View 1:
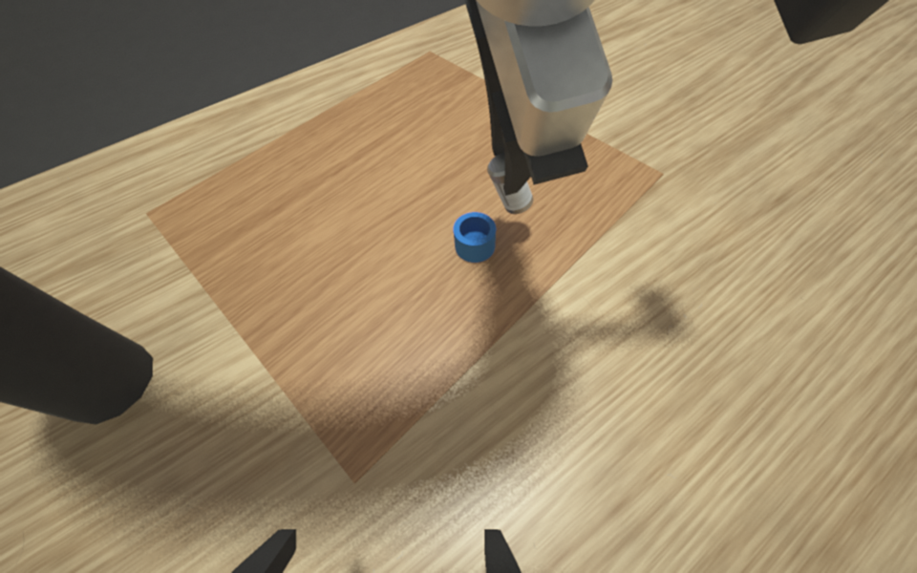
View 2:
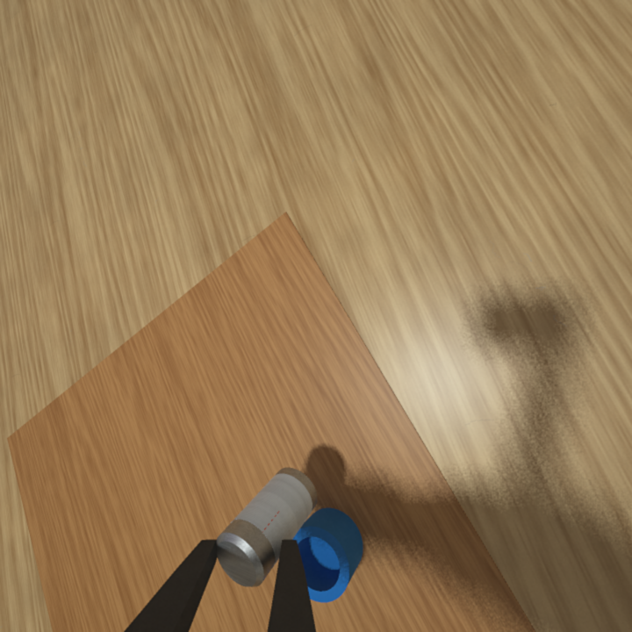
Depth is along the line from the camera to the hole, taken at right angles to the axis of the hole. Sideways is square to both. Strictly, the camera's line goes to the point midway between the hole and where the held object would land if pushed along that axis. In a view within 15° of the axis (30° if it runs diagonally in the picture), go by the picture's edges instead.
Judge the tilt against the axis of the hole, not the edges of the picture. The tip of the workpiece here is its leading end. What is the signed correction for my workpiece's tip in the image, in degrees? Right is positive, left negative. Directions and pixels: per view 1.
-21.2°
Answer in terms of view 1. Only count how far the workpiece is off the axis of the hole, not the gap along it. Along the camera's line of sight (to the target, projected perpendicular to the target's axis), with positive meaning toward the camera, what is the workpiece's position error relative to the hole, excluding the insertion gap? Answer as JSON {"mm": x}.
{"mm": -17.9}
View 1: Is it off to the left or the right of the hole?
right
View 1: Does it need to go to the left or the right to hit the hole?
left
